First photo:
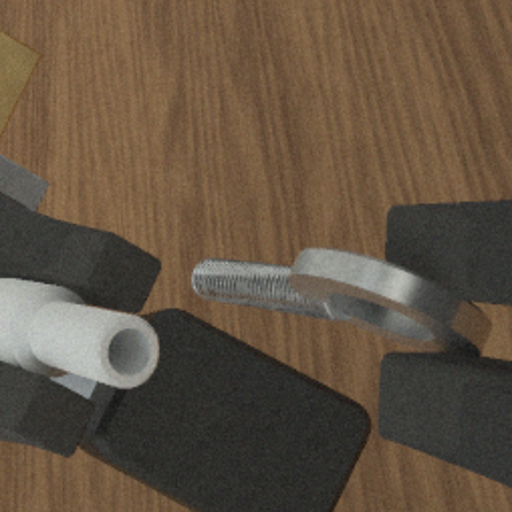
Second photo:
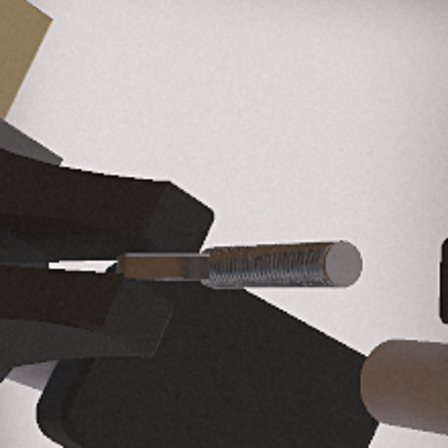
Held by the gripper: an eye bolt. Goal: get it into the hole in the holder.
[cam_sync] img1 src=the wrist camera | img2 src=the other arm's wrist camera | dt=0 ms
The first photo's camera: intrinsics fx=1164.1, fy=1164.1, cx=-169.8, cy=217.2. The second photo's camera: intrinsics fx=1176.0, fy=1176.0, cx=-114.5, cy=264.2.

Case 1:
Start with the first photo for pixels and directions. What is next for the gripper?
Tilt the eye bolt's tail end 2° away from the camera, pivoting on its tip. Move the eye bolt 8.1 mm down in the image and 5.4 mm toward the camera. Then guide it straight in.
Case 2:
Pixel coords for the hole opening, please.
[129, 352]
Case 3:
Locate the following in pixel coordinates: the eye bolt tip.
[209, 278]
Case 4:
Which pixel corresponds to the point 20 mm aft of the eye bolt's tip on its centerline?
[353, 297]
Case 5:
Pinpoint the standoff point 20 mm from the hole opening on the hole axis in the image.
[264, 387]
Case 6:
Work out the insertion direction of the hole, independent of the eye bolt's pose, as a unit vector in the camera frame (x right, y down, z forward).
[-0.27, -0.02, 0.96]
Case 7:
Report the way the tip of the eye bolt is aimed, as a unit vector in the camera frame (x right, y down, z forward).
[-0.23, -0.02, 0.97]
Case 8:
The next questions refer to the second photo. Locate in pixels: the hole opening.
[391, 381]
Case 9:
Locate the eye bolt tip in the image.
[344, 264]
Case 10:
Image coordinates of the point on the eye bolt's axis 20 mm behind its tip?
[206, 267]
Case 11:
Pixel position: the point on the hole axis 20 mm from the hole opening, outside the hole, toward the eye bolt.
[237, 361]
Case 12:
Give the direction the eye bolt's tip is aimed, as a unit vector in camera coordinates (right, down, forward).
[0.30, -0.02, -0.95]
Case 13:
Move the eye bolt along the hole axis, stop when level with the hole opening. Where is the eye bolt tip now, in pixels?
[366, 264]
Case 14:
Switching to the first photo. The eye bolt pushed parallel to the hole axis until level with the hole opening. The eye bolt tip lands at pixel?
[193, 276]
